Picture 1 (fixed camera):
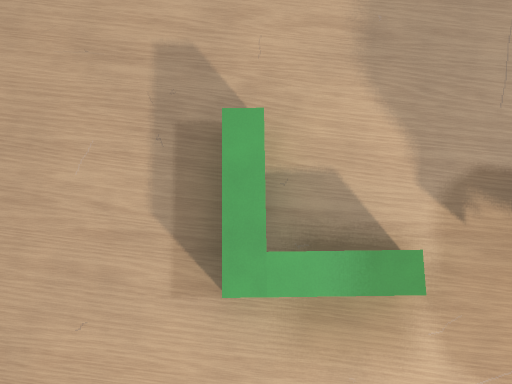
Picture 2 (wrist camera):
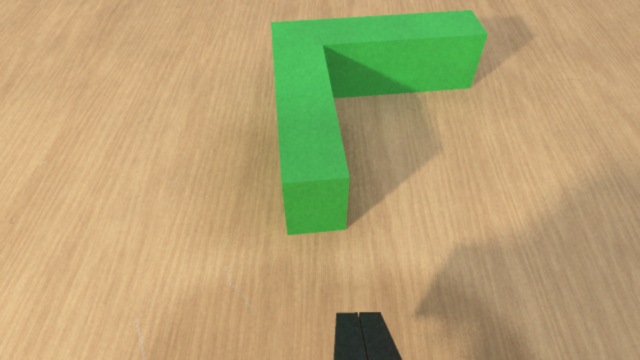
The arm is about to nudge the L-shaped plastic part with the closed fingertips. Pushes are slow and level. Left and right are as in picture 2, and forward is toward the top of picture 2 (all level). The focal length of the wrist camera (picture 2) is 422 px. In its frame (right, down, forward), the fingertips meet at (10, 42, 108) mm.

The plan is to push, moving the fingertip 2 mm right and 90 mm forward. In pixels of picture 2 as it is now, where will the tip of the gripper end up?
(349, 110)

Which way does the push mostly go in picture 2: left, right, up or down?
up

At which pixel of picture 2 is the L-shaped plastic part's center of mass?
(347, 86)

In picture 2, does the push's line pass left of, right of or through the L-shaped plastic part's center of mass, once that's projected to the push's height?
Through it

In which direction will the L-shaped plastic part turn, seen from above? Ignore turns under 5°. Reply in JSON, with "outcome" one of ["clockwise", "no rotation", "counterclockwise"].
{"outcome": "no rotation"}
